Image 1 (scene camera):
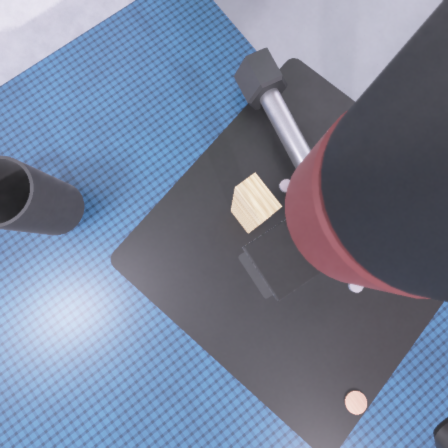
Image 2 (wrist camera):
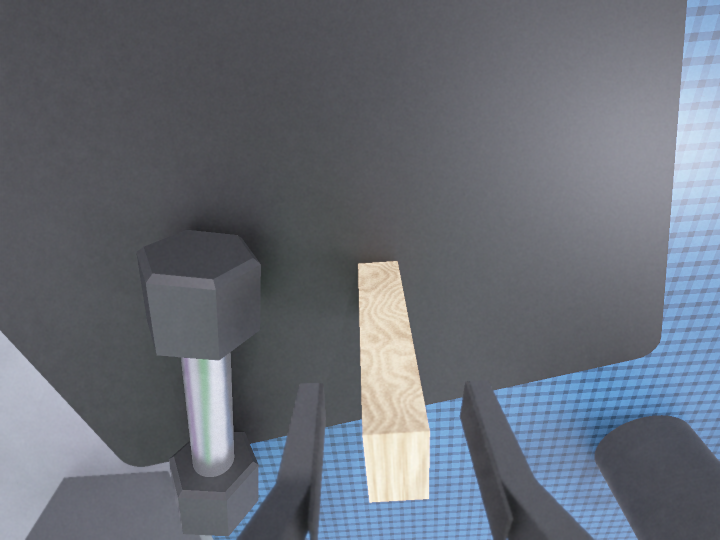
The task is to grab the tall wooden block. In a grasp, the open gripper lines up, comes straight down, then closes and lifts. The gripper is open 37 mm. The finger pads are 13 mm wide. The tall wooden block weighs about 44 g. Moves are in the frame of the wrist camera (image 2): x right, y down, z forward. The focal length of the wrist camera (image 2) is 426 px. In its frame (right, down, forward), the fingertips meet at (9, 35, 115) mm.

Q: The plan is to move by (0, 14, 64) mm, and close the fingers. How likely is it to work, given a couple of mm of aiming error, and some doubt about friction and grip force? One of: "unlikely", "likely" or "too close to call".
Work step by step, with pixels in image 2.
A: Open fingertips: (338, 386) and (426, 384)
Their height above the table: 61 mm
Way in: clear.
The fingers overlap it by 44 mm from their tips.
Width at the pads: 19 mm
Once gripped, the pads press on it head-on.
Weight: about 44 g
Center of mass: (386, 357), 8 mm horizontally from the middle of where it's gripped
The pads can hold that.
Answer: likely

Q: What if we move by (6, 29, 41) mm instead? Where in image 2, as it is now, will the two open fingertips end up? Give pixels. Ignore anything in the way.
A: (349, 445) and (451, 444)

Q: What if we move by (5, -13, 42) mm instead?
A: (347, 331) and (448, 330)

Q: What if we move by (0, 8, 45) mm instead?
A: (334, 385) and (433, 384)

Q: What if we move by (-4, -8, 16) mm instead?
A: (314, 359) and (435, 357)

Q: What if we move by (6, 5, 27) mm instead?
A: (349, 390) and (460, 389)

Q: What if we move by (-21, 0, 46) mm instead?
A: (278, 363) and (376, 362)

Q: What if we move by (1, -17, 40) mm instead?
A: (336, 320) and (438, 318)
